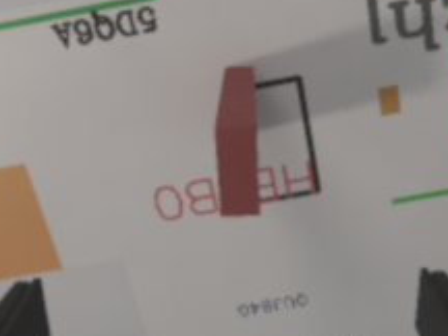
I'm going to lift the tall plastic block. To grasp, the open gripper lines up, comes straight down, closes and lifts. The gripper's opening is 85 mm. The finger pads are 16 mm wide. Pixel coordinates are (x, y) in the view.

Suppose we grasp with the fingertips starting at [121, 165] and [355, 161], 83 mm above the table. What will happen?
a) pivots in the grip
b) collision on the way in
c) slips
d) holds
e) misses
d
